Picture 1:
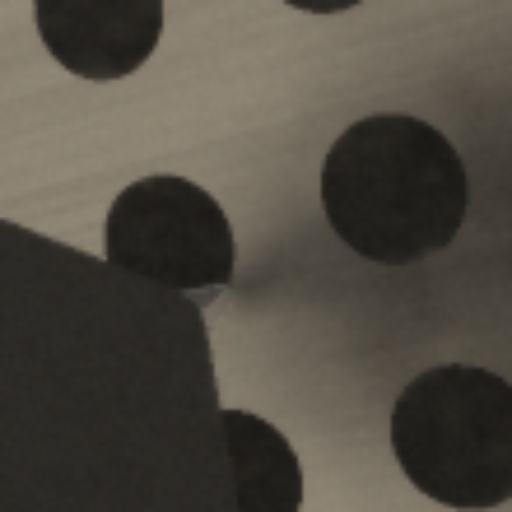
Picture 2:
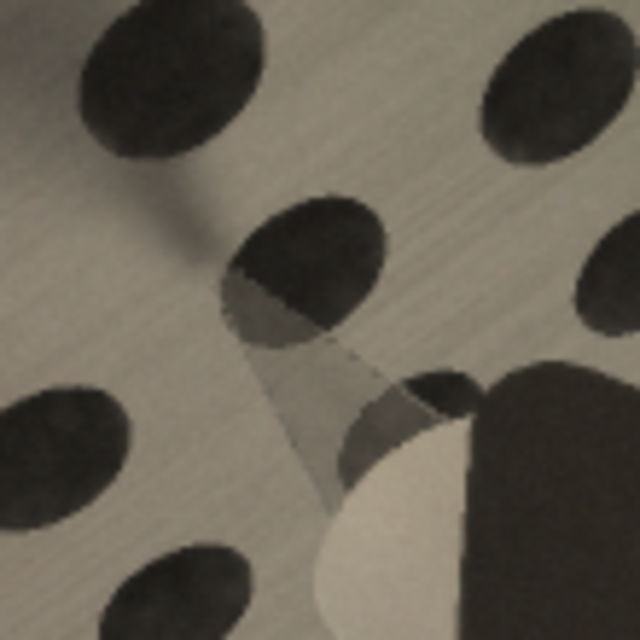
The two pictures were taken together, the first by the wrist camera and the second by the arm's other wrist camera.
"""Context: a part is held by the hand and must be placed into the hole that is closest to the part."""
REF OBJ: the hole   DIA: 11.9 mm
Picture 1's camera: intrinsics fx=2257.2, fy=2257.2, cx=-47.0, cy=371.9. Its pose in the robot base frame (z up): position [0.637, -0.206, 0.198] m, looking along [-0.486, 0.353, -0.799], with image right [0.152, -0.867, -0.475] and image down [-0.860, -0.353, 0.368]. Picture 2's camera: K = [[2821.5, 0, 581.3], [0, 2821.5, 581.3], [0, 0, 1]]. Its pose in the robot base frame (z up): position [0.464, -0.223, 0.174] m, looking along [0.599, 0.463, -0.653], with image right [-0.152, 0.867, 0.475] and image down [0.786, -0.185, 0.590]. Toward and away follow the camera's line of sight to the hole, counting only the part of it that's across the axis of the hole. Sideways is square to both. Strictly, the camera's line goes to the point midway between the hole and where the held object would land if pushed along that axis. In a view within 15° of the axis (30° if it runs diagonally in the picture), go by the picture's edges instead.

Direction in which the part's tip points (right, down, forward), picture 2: [-0.55, -0.61, 0.57]
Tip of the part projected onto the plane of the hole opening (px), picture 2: (217, 269)
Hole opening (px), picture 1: (167, 245)
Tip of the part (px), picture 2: (228, 284)

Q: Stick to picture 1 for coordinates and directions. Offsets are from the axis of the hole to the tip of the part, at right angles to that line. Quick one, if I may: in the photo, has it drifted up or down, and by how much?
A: Down, 6 mm
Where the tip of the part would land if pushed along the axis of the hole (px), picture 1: (231, 292)
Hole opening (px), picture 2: (304, 273)
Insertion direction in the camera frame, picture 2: [-0.51, -0.65, 0.56]
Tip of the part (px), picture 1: (223, 296)
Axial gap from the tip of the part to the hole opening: 2 mm
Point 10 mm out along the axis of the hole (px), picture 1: (112, 272)

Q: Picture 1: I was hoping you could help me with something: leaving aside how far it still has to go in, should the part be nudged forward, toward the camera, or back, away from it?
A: back

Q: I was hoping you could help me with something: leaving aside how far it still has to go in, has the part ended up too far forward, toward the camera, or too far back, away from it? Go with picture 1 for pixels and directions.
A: forward
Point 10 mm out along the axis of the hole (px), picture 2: (379, 369)
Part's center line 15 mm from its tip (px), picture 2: (350, 425)
